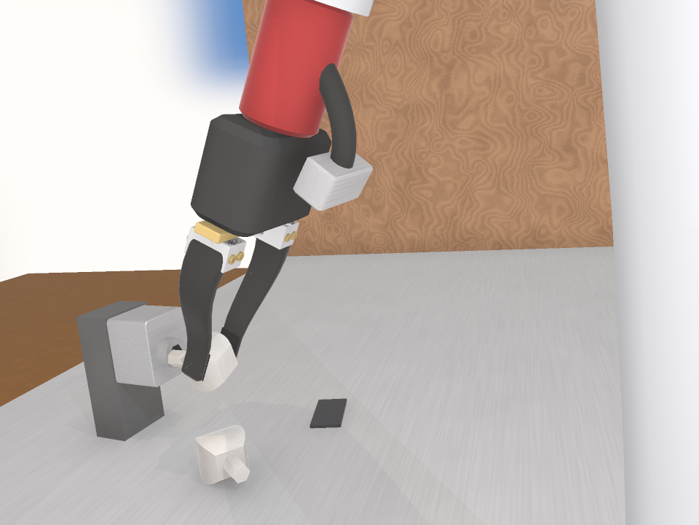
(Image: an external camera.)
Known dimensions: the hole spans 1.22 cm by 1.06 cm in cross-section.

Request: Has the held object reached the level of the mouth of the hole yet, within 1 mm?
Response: Yes

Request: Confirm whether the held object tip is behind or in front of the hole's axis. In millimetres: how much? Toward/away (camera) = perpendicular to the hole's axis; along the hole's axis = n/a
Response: In front, 3.5 mm

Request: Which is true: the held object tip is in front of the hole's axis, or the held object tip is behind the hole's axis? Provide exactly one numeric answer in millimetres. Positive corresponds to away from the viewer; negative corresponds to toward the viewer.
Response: -3.5
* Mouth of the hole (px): (176, 352)
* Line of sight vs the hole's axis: 50.3°

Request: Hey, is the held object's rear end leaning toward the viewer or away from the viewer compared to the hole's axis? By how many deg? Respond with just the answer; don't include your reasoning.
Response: 0.0°

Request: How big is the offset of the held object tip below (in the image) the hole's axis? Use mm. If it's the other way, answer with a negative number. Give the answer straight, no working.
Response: 3.9

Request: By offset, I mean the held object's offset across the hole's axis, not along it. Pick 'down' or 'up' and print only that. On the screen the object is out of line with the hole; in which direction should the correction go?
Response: up
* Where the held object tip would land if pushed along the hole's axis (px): (172, 357)
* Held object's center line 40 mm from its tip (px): (219, 362)
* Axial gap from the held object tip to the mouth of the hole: 0.1 mm

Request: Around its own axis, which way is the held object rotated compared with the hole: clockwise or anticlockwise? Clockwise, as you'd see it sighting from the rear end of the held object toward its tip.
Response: Anticlockwise

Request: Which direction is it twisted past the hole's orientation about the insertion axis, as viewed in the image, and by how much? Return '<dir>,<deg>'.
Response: counterclockwise,18.1
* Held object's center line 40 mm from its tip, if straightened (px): (219, 362)

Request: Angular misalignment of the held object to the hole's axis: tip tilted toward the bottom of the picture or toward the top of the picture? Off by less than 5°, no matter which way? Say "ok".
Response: ok
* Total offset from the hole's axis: 5.2 mm
